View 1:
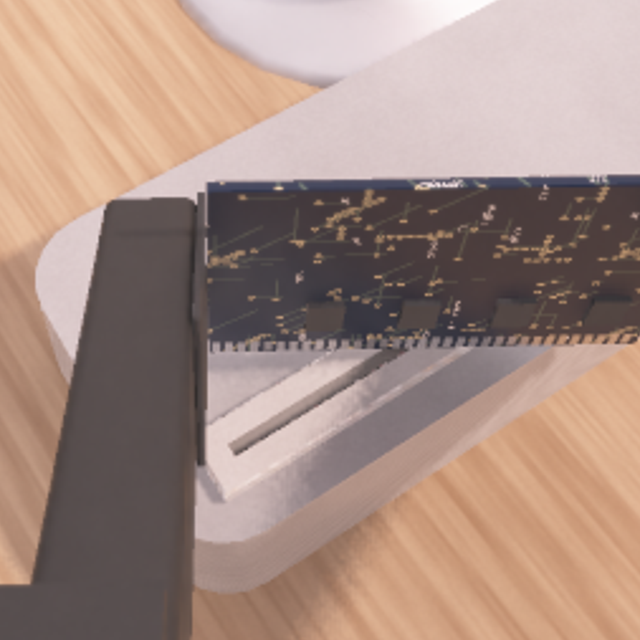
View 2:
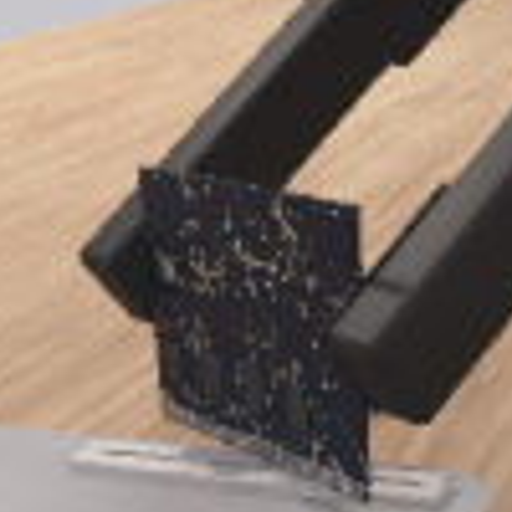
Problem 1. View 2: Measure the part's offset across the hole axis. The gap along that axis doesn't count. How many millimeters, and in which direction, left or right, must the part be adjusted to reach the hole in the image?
1 mm, left
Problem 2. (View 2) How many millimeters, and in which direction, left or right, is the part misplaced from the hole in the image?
1 mm, right
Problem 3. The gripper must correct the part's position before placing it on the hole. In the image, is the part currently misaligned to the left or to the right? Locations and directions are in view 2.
To the right
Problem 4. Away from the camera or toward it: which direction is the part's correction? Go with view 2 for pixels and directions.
Toward the camera.
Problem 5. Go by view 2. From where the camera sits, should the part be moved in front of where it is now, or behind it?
in front
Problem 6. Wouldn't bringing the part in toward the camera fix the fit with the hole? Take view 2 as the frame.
Yes
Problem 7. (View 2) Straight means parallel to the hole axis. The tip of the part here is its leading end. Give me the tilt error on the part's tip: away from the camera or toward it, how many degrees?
Toward the camera, 3.6°
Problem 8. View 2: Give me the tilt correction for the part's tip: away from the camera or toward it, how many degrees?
Away from the camera, 3.6°
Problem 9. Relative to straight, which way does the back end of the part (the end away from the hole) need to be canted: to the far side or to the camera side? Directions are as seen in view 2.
Camera side
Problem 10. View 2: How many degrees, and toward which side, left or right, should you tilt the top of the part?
1.8 degrees, left
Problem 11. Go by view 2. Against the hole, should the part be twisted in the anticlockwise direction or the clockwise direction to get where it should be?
anticlockwise
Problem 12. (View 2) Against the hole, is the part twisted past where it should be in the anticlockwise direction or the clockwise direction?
clockwise
